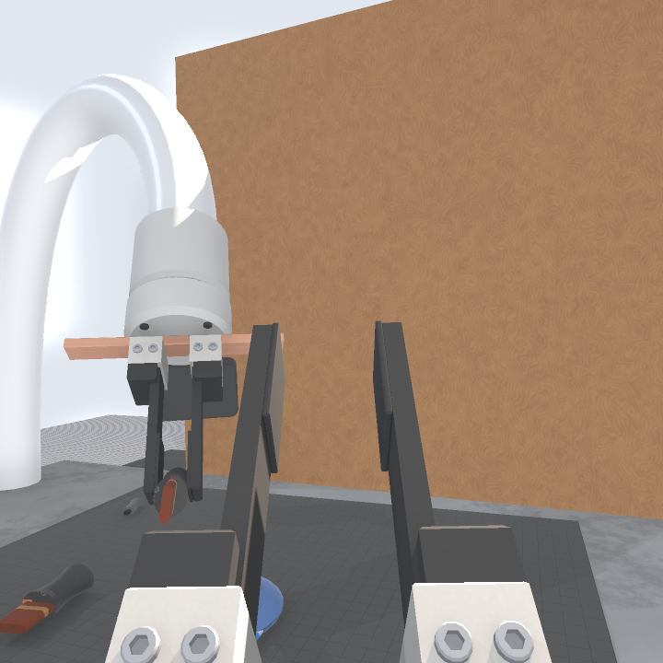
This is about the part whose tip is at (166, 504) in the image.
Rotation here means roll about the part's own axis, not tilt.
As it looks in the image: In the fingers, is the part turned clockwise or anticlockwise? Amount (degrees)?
Clockwise, 9 degrees
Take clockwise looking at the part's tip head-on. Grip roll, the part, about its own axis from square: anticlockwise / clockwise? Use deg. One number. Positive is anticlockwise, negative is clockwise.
-9
